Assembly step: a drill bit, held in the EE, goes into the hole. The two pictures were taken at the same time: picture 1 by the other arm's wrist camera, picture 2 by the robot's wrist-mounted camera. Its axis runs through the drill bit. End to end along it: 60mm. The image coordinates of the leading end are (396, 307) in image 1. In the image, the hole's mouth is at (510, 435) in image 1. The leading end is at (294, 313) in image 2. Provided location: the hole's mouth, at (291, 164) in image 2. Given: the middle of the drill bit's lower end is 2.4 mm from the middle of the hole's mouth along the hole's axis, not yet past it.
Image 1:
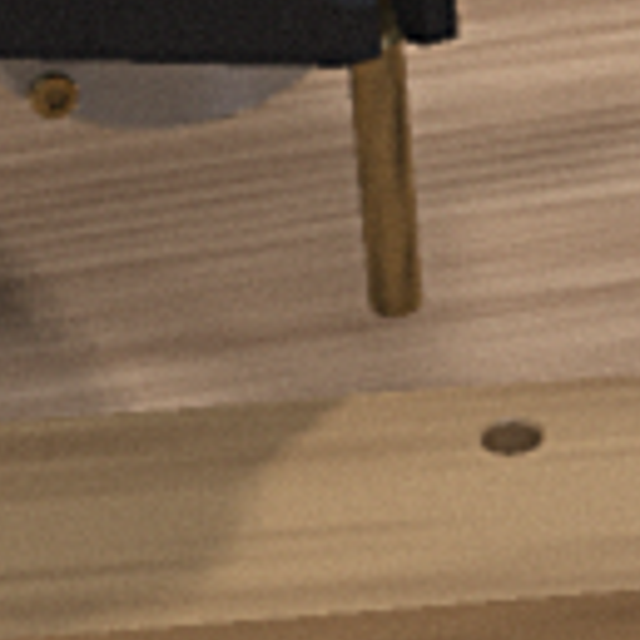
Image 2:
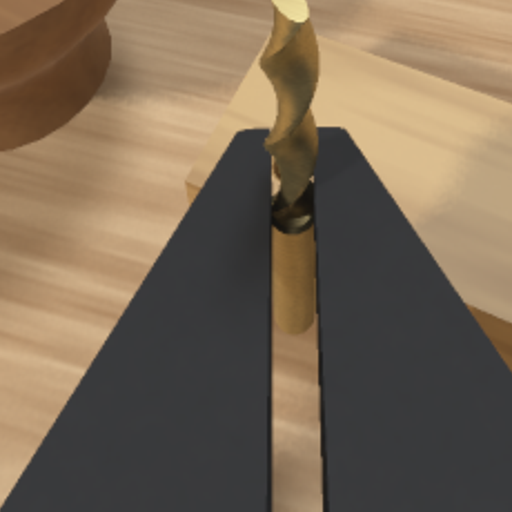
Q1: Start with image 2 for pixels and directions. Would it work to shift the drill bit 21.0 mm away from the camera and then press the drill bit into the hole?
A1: Yes. It's already straight, so go ahead.
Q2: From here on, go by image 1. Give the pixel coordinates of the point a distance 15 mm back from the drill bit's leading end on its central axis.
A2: (384, 159)
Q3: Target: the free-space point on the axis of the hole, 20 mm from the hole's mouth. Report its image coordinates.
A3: (499, 226)
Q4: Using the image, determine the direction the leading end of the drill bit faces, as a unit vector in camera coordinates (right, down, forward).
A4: [0.05, 0.91, 0.42]
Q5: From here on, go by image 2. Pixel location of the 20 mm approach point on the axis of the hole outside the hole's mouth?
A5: (289, 82)
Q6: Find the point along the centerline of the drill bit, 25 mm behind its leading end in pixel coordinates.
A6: (292, 218)
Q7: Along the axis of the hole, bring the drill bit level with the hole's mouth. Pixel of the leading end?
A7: (295, 321)
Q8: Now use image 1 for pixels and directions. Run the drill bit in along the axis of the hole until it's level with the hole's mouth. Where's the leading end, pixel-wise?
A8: (398, 330)
